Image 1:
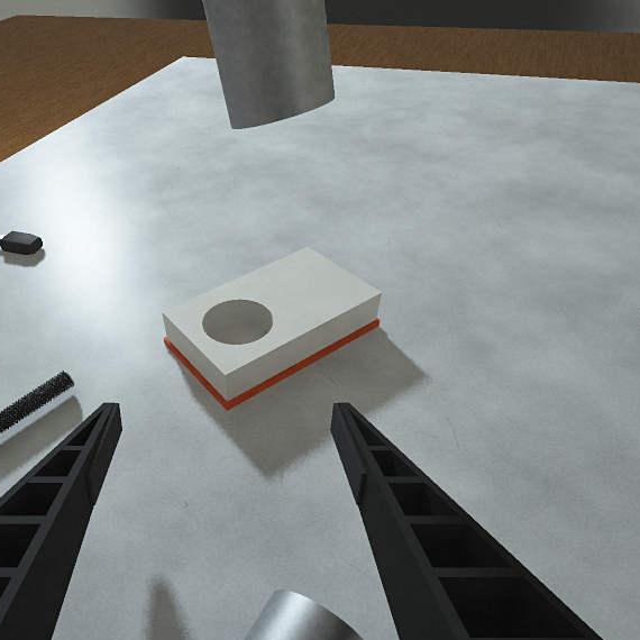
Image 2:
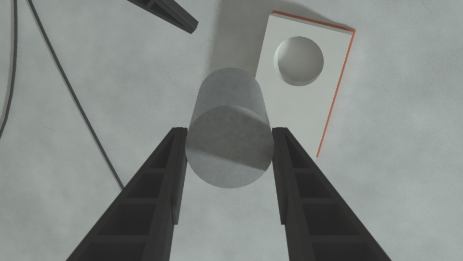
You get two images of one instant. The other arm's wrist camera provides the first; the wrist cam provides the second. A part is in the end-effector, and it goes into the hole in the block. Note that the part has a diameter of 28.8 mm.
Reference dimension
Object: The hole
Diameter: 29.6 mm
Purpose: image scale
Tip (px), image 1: [281, 112]
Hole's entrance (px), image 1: [237, 321]
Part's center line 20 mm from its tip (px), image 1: [266, 22]
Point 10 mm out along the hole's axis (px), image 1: [236, 301]
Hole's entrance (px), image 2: [298, 61]
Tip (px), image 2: [230, 99]
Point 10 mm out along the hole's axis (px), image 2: [295, 64]
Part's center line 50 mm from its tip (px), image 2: [229, 138]
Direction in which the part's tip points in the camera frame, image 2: [0.00, -0.33, 0.94]
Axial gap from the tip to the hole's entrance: 79.8 mm
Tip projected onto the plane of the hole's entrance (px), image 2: [267, 66]
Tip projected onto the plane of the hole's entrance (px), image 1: [277, 335]

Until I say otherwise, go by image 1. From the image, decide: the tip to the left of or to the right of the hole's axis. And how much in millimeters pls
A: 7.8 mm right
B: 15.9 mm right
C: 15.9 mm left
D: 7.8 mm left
B

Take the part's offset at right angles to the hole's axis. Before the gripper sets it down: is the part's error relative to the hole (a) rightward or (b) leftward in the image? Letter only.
a

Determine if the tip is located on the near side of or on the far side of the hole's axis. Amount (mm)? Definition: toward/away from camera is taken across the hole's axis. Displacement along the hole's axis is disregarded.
Near side, 9.7 mm

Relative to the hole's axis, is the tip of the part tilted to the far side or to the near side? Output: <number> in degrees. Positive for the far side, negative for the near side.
-11

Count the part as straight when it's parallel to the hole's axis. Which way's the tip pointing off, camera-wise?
Toward the camera.

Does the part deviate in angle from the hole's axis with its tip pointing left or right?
Right

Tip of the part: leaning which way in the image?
Right

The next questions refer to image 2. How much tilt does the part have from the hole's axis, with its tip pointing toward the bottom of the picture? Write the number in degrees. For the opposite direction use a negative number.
0
